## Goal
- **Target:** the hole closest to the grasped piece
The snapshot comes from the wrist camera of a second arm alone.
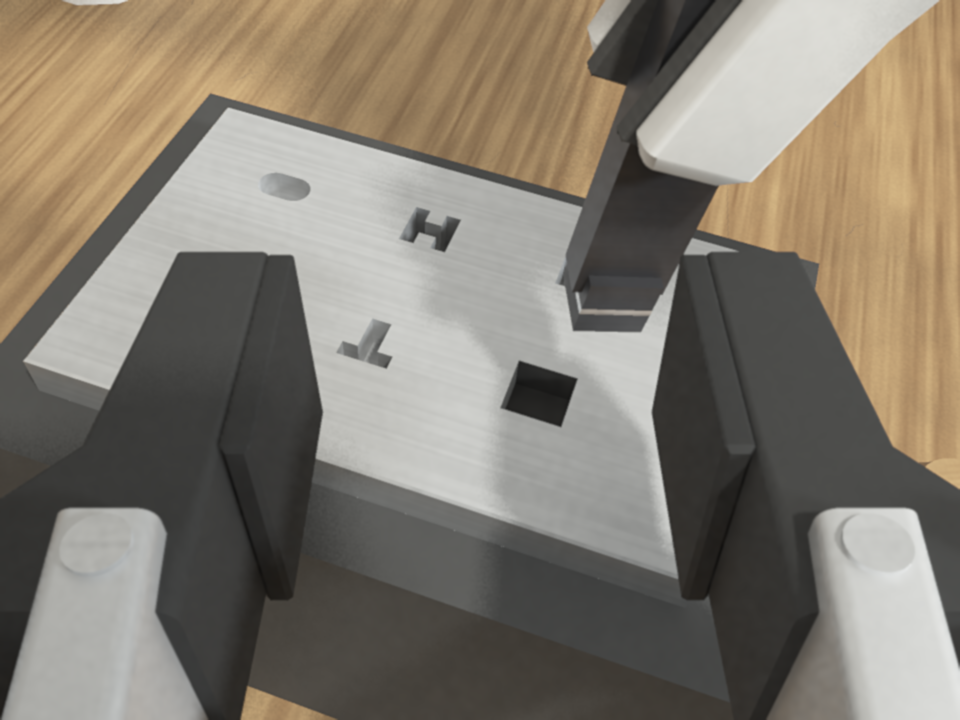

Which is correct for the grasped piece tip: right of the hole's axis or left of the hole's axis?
Right
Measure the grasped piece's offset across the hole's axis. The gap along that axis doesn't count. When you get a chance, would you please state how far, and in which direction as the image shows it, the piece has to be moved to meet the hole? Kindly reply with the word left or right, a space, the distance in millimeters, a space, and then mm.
left 5.0 mm
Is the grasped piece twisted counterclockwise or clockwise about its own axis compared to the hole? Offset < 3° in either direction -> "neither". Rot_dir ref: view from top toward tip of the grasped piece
Counterclockwise
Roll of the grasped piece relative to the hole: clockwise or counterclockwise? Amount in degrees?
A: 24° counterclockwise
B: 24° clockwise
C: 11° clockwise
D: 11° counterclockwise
A
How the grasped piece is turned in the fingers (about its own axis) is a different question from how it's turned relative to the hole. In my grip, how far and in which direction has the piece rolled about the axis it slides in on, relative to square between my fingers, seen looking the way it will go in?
9° clockwise
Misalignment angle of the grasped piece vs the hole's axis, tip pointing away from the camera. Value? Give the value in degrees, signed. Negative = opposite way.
1
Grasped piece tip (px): (600, 304)
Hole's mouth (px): (539, 393)
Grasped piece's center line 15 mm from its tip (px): (638, 218)
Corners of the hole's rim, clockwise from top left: (518, 360), (578, 378), (561, 427), (499, 408)
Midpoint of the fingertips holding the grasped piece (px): (656, 118)
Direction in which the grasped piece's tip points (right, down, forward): [-0.16, 0.56, 0.81]
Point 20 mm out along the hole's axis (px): (558, 297)
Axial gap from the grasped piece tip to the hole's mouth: 20.7 mm
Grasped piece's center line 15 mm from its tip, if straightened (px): (624, 213)
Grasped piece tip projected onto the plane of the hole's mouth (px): (575, 403)
